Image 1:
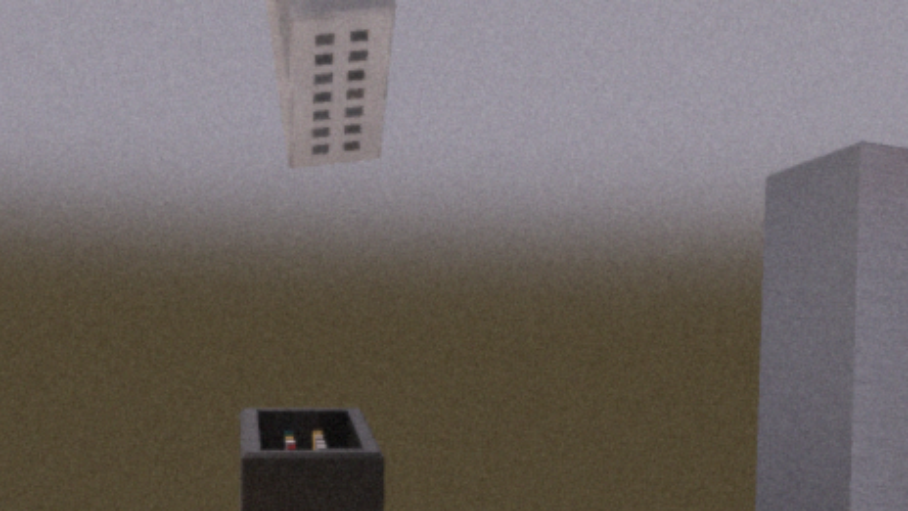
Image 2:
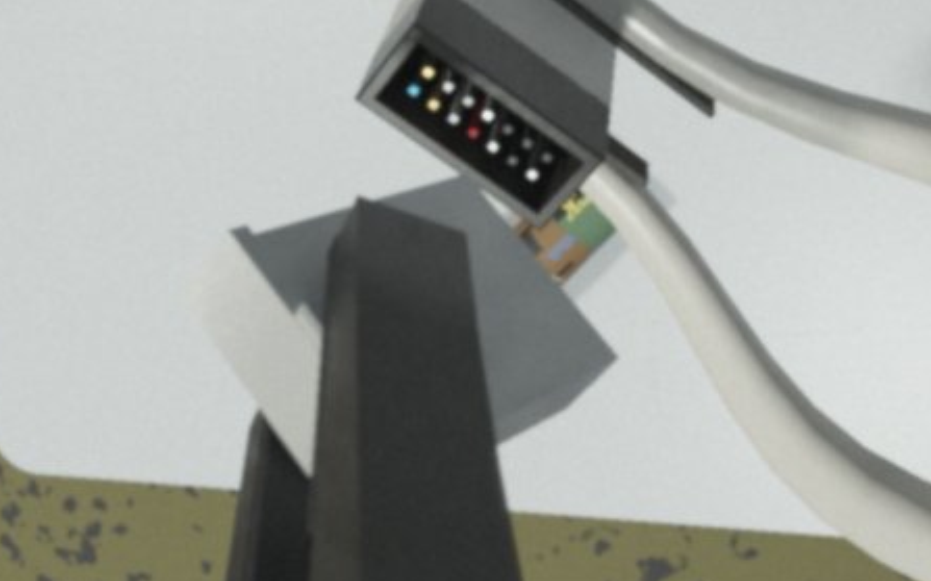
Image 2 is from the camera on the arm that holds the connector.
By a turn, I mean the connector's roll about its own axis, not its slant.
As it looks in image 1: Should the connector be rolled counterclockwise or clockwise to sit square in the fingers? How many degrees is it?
Clockwise, 12°
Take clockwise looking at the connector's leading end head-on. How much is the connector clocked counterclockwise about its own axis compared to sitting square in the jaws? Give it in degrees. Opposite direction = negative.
12
